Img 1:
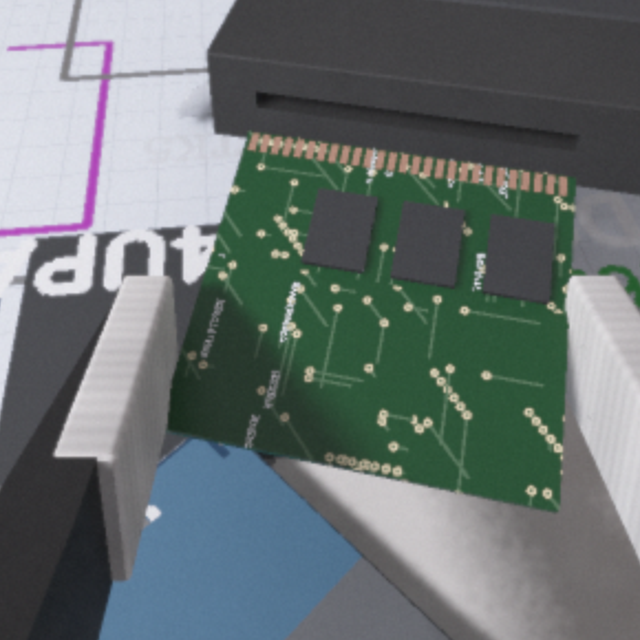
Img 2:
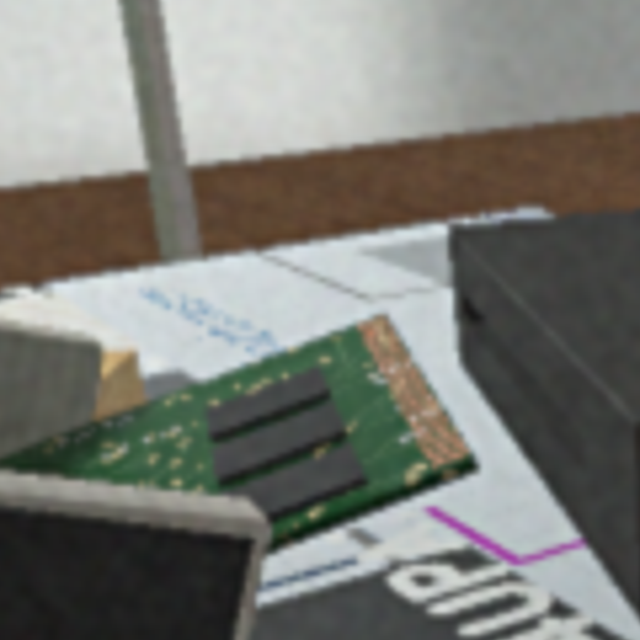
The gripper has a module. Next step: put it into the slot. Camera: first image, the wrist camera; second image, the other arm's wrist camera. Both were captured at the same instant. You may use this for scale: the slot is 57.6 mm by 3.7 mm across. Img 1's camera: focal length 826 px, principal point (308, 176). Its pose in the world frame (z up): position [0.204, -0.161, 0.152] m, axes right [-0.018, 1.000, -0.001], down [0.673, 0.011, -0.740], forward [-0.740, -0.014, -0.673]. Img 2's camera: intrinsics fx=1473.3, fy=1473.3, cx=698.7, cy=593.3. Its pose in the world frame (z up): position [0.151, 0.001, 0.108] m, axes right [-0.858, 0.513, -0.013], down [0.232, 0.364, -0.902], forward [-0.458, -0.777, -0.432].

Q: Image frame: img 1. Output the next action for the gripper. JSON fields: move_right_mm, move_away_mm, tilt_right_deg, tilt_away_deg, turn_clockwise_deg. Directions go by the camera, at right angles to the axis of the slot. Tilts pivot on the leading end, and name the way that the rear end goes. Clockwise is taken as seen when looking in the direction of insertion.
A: {"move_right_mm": -0.4, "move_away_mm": 0.2, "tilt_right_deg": -1, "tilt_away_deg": -15, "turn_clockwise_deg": 0}
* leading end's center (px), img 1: (407, 155)
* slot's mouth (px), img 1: (412, 120)
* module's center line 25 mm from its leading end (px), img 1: (383, 288)
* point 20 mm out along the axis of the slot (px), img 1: (396, 196)
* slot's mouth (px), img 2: (515, 370)
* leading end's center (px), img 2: (426, 379)
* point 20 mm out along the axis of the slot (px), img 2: (331, 391)
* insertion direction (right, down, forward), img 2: [0.94, -0.15, 0.29]
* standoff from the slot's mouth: 9.9 mm
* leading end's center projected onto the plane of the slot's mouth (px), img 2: (516, 369)
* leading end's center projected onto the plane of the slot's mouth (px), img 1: (414, 120)
